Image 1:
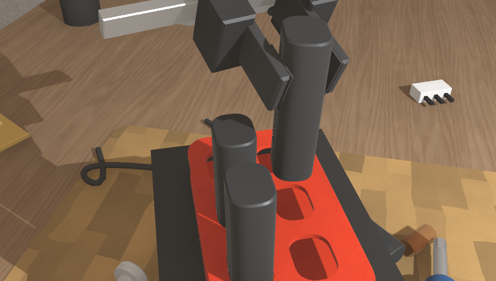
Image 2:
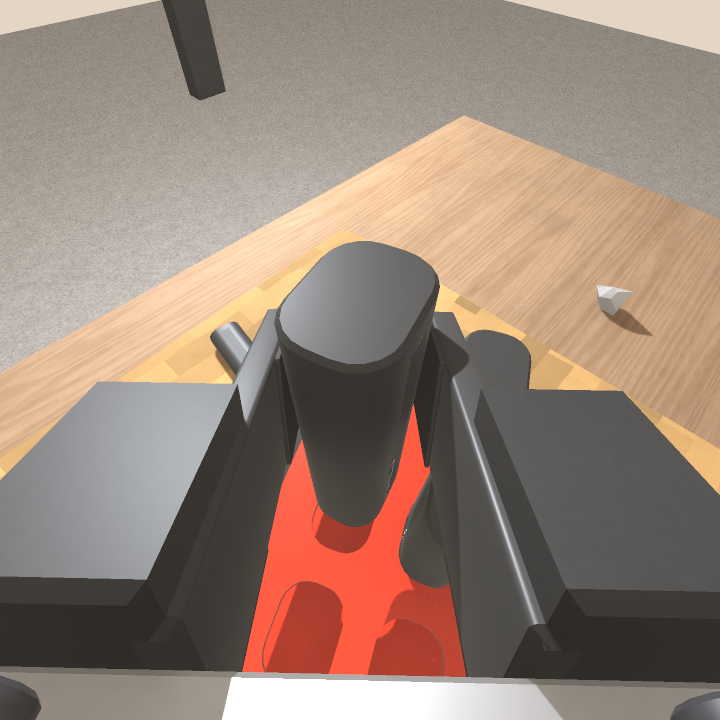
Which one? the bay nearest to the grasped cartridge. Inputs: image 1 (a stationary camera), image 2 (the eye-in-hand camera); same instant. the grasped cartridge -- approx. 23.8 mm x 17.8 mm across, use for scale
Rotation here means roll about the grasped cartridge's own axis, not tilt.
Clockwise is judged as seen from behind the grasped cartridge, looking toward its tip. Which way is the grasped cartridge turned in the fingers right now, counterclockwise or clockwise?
clockwise

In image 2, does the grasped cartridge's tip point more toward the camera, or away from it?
away
